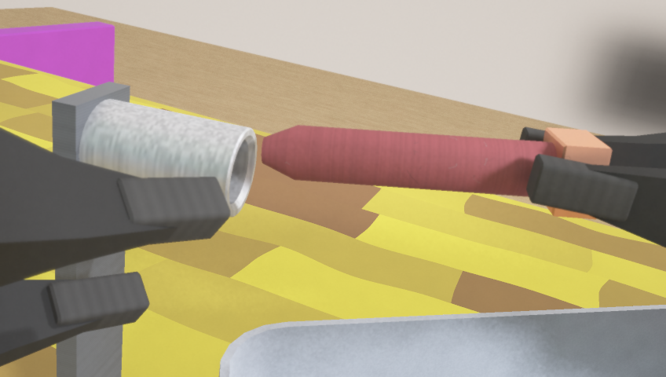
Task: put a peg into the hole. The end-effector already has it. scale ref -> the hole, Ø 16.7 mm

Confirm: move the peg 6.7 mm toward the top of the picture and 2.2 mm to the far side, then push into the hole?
Not yet. That move goes the wrong way. Swing the peg's tail end 8° toward the bottom of the picture and 4° to the near side, pivoting on its tip. Shift the peg 6.7 mm toward the bottom of the picture and 2.2 mm to the far side. Then guide it straight in.
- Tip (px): (263, 150)
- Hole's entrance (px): (242, 173)
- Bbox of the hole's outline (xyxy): [231, 140, 253, 205]
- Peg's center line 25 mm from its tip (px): (364, 157)
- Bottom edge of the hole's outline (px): (236, 205)
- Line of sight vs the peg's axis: 81°
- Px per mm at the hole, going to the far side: 1.1
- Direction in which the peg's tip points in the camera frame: [-1.00, -0.07, 0.05]
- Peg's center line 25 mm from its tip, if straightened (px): (362, 171)
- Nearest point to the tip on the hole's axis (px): (260, 176)
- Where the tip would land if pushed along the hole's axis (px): (246, 146)
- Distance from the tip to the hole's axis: 7.0 mm
